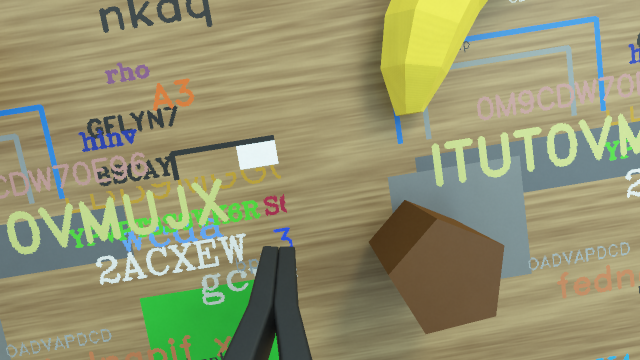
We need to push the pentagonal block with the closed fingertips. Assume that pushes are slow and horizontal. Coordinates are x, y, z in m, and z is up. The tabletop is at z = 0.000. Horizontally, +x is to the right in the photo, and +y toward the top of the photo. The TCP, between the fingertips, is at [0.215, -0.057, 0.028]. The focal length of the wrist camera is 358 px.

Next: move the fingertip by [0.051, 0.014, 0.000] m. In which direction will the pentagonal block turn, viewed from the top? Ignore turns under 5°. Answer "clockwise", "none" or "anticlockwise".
clockwise

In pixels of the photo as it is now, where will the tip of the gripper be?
[421, 225]

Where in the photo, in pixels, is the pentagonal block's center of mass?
[430, 259]
